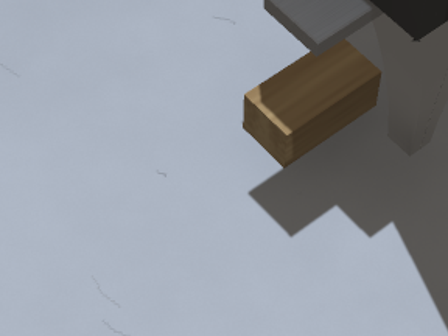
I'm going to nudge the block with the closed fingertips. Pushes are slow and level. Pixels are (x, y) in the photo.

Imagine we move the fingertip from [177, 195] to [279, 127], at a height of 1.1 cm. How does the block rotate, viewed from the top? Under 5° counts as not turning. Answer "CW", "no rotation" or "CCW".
no rotation
